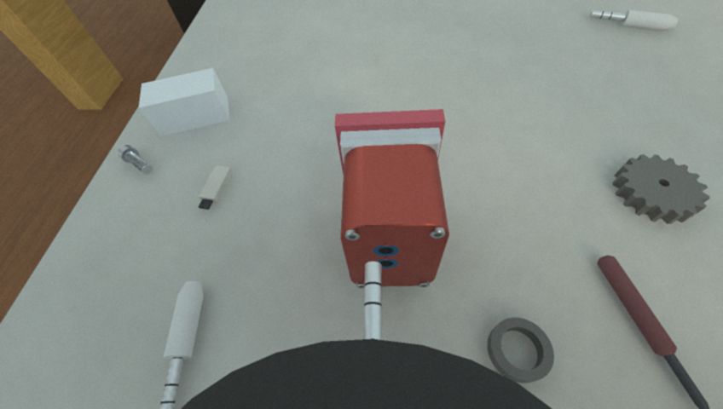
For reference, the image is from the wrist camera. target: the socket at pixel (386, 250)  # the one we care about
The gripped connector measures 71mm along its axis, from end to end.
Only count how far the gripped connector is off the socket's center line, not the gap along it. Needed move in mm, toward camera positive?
-12.8 mm
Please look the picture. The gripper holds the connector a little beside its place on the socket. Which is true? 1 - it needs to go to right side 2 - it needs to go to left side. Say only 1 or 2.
1
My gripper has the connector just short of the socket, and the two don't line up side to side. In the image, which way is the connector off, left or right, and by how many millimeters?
Left, 5.4 mm
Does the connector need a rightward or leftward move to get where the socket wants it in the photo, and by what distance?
Rightward, 5.4 mm
